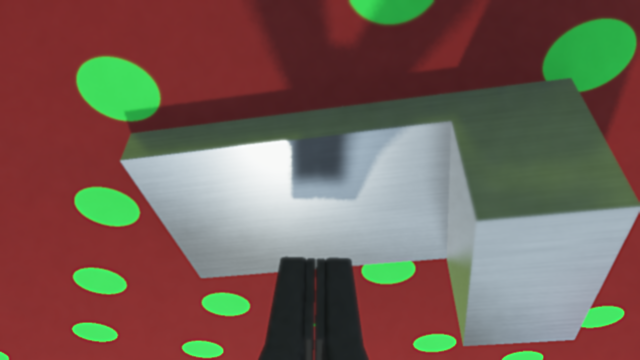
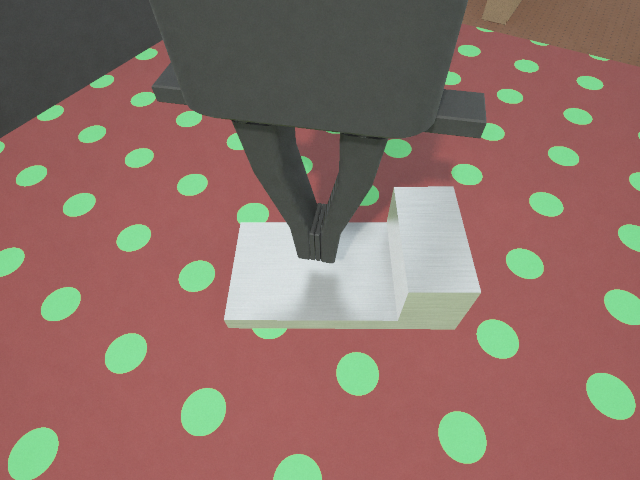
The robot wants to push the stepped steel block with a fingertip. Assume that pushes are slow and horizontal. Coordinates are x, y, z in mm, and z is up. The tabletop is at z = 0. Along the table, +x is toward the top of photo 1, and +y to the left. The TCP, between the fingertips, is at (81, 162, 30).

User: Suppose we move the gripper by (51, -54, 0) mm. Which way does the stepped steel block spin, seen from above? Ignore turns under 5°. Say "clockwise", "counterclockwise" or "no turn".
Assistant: clockwise

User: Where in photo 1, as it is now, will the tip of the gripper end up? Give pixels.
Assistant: (615, 131)

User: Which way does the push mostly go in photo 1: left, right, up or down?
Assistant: right

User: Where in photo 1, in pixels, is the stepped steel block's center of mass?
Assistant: (417, 213)

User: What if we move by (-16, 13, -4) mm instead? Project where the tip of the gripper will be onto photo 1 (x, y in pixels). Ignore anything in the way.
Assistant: (270, 293)

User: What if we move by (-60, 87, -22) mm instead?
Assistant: (90, 303)
